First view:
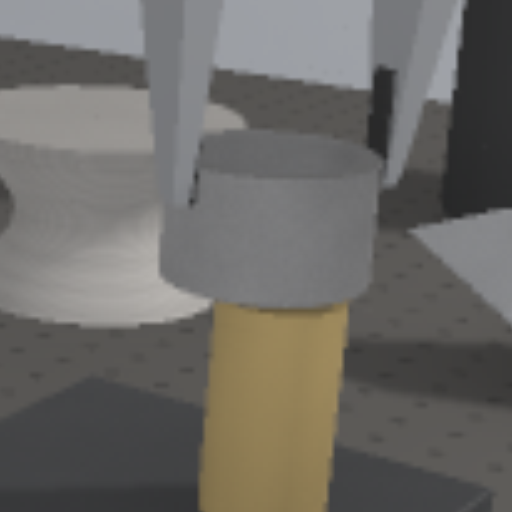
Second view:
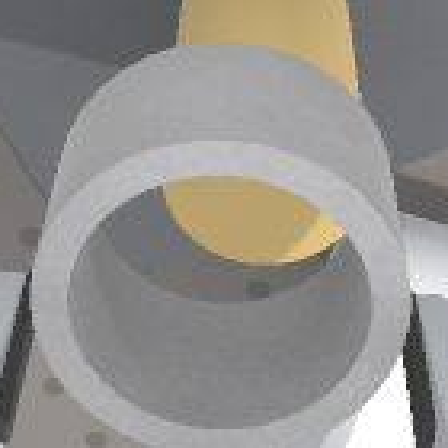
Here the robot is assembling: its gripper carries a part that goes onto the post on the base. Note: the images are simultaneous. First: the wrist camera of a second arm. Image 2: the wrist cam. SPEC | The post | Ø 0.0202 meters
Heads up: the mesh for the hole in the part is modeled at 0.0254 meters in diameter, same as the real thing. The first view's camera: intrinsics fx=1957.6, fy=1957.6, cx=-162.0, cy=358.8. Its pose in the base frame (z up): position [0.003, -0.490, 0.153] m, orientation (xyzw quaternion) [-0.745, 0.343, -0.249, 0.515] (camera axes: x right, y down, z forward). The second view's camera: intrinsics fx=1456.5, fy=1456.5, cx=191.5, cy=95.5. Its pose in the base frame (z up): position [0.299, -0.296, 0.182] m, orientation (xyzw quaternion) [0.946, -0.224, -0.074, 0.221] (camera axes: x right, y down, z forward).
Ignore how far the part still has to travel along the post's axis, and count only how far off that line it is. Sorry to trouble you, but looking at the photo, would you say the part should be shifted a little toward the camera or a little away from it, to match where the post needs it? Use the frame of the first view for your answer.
away
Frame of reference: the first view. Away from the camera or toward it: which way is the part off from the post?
toward
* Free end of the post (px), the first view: [282, 294]
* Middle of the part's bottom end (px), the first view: [262, 276]
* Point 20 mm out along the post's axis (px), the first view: [295, 169]
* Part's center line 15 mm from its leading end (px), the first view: [270, 181]
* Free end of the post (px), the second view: [265, 177]
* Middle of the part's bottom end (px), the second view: [224, 191]
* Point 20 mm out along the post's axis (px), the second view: [266, 295]
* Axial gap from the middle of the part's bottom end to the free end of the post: 3 mm
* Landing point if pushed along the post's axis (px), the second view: [225, 174]
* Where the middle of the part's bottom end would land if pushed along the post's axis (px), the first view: [260, 297]
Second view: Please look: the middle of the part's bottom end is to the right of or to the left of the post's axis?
Left
